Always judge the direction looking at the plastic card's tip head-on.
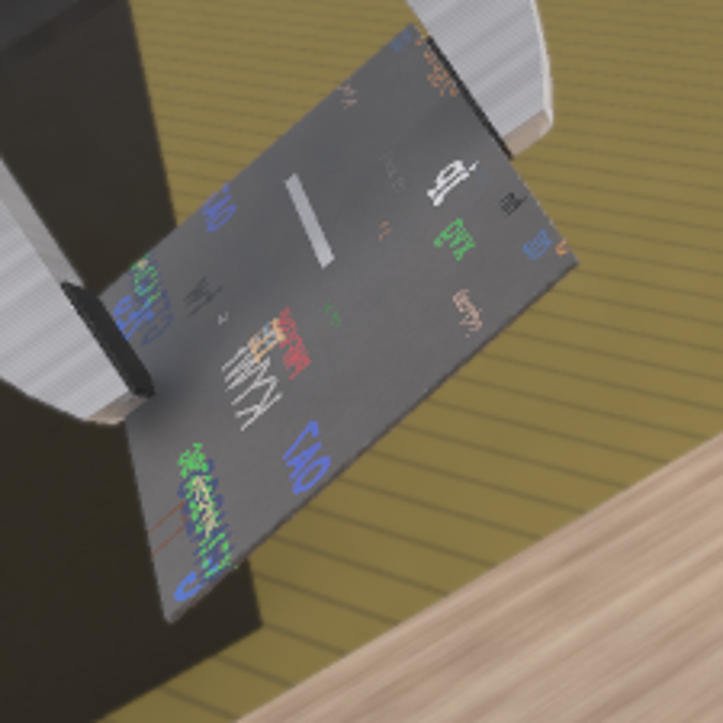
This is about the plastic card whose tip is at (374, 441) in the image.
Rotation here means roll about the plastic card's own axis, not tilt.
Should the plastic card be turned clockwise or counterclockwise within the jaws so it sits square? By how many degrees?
clockwise, 8 deg
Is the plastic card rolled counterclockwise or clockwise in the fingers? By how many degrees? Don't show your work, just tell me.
counterclockwise, 8 deg
